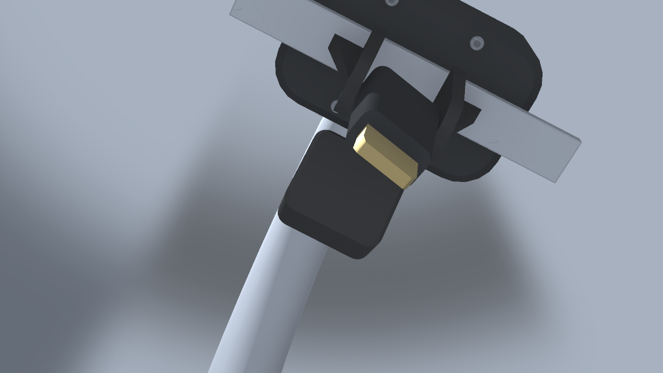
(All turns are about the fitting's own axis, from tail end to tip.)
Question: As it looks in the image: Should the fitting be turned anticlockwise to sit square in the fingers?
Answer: yes
